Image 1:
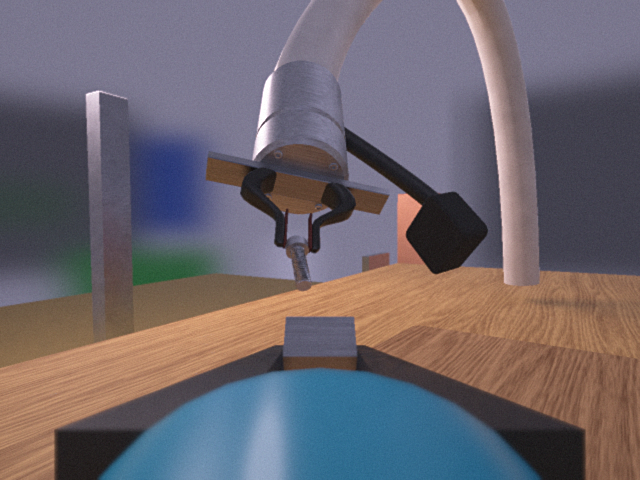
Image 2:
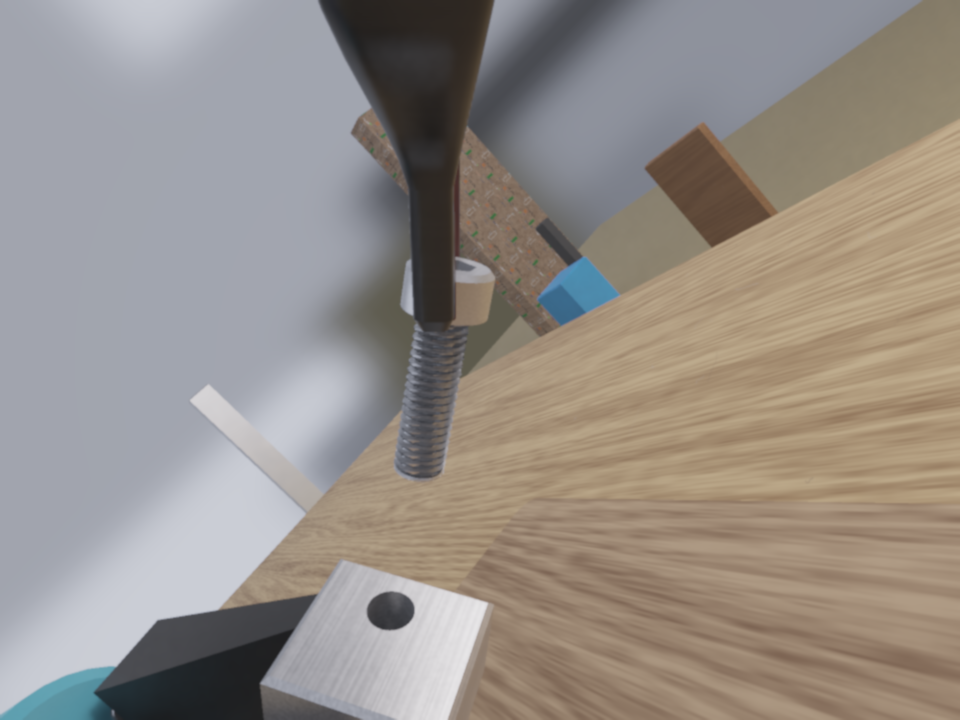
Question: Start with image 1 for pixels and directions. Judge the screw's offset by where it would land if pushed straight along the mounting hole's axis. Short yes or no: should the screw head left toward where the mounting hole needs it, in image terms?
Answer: No
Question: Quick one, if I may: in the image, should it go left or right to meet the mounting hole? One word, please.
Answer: right
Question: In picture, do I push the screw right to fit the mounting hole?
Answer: Yes
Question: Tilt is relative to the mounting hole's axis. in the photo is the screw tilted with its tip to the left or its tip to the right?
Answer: right
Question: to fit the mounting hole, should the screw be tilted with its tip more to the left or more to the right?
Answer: left
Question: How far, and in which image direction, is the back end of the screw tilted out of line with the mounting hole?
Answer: 9° to the left
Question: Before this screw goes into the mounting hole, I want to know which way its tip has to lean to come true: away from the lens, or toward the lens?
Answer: Away from the lens
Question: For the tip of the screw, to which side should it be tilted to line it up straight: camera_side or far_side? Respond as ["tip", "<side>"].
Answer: ["tip", "far_side"]
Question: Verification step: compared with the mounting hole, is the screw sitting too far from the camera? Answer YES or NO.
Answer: YES
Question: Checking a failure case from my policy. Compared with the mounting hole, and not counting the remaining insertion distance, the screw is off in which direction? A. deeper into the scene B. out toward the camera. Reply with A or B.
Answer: A
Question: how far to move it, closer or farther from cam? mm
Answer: closer, 2.7 mm
